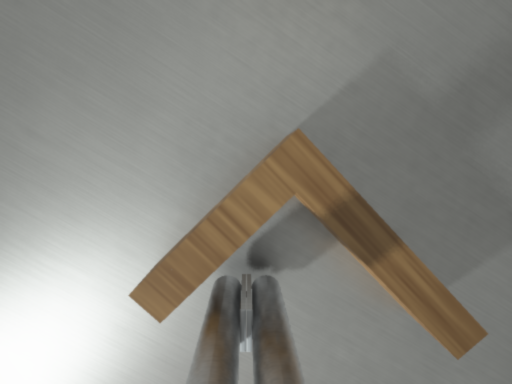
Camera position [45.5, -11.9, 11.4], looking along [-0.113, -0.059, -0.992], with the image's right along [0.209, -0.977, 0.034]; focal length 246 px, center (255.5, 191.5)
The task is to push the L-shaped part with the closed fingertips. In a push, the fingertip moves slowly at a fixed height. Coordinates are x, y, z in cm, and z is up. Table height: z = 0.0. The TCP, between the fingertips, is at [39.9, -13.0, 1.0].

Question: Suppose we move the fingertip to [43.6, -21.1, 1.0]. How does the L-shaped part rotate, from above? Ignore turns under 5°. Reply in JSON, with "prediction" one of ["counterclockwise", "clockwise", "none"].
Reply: {"prediction": "counterclockwise"}

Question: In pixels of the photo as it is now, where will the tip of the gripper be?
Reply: [439, 246]

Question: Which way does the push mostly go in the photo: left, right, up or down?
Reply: right

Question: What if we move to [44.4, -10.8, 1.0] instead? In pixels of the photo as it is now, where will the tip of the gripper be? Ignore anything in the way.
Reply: [218, 182]

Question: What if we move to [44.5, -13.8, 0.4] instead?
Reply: [285, 192]

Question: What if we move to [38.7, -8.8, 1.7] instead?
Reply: [142, 307]
